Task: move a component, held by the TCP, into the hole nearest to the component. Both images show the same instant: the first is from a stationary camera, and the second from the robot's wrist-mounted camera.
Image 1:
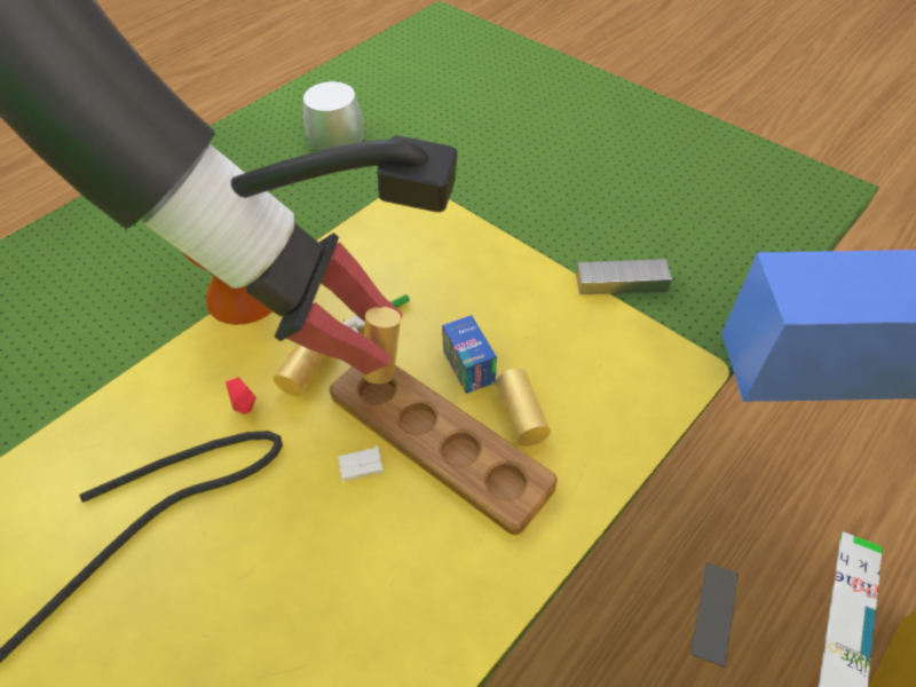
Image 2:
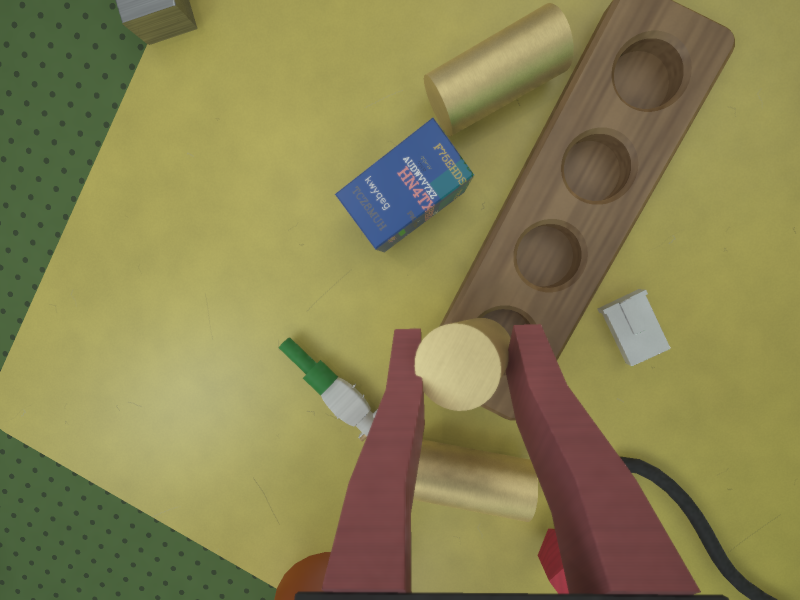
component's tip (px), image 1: [377, 372]
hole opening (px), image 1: [377, 388]
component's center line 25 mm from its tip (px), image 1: [380, 346]
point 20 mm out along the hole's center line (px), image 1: [374, 372]
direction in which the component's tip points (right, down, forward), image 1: [-0.14, 0.79, 0.59]
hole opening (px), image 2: [503, 340]
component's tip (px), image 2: [481, 347]
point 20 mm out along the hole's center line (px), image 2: [515, 351]
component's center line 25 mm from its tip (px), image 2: [471, 355]
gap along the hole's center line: 4.9 mm
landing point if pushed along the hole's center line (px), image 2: [479, 345]
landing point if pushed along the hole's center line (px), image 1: [378, 376]
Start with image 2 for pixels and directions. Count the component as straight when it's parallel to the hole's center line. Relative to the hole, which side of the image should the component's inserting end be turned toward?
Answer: Left
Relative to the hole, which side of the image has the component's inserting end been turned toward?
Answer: Right
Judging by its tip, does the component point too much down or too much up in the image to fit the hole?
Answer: down
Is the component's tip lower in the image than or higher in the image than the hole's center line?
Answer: lower
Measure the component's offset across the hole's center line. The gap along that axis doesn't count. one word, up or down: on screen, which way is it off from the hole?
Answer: down
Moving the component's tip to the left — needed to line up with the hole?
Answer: no
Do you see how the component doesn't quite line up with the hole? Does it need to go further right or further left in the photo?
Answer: It needs to go further right.
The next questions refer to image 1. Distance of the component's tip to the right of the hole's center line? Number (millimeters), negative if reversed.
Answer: 2.4
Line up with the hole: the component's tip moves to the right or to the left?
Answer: left
